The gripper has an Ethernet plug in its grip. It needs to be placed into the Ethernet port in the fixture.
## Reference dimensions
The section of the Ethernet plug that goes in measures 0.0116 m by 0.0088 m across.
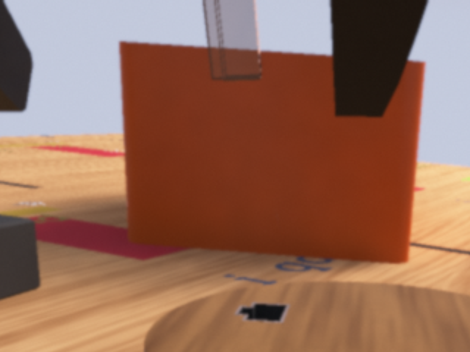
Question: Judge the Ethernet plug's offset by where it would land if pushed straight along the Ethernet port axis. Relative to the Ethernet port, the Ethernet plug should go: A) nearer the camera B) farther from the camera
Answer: B
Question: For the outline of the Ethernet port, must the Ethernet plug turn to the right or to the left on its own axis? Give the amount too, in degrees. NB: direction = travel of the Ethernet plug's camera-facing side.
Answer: Left, 8°
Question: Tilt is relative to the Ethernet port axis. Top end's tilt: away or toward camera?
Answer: toward
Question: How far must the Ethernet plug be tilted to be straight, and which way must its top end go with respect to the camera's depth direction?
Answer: 6 degrees, top end away from the camera
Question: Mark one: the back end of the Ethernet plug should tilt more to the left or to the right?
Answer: right
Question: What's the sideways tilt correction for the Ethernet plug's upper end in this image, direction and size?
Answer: Right, 6°
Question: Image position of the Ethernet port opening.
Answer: [267, 312]
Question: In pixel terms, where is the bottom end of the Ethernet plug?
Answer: [243, 77]
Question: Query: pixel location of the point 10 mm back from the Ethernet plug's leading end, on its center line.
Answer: [237, 17]
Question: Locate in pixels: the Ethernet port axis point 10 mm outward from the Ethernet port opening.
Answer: [267, 265]
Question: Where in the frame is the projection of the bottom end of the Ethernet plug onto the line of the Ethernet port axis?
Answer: [271, 79]
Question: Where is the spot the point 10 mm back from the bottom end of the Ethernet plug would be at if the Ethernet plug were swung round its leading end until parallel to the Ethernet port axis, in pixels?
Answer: [243, 17]
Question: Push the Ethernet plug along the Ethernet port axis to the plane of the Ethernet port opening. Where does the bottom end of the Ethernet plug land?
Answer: [241, 316]
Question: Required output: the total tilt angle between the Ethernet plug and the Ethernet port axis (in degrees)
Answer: 9°
